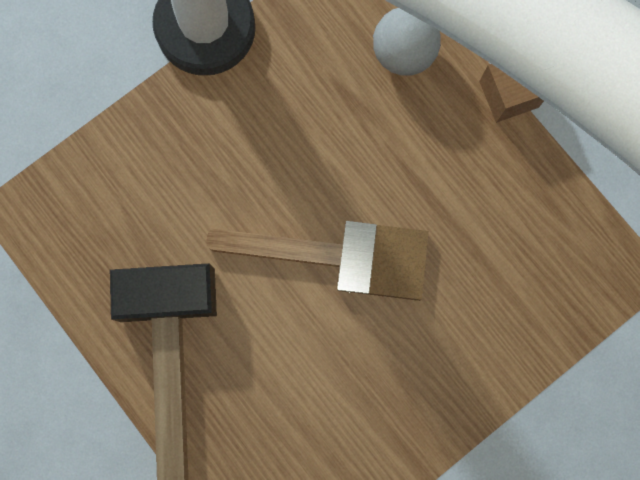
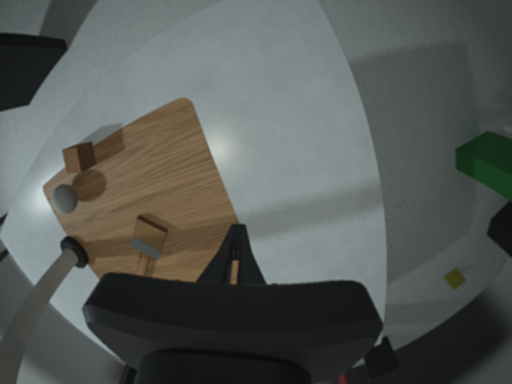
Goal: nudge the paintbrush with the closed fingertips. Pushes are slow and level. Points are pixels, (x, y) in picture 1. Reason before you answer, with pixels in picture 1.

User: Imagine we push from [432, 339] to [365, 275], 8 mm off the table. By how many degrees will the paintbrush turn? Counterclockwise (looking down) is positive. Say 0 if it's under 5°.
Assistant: Center of mass: [343, 256]
Looking along the push, its line passes 1 mm right of the center of mass.
The fingertip meets that side 53° from head-on, so it slides along it, and the force ends up right of the center of mass.
That turns it counterclockwise.
Answer: 10
